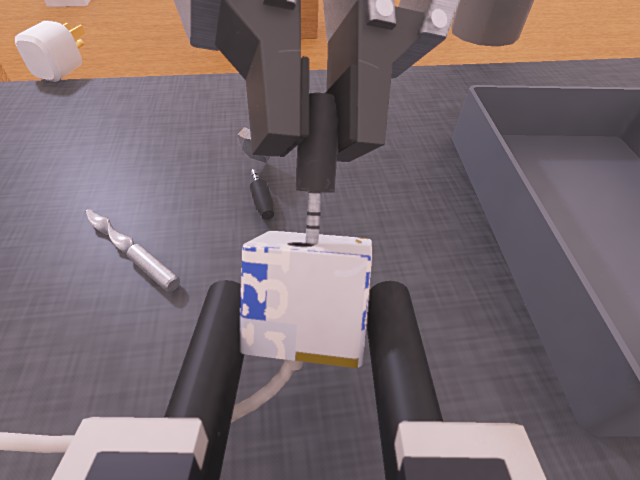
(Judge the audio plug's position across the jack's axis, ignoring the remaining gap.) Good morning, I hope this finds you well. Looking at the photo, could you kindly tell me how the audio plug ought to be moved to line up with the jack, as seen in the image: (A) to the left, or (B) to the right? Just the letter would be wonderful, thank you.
A
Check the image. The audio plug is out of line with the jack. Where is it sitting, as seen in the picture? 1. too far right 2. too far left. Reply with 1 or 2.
1
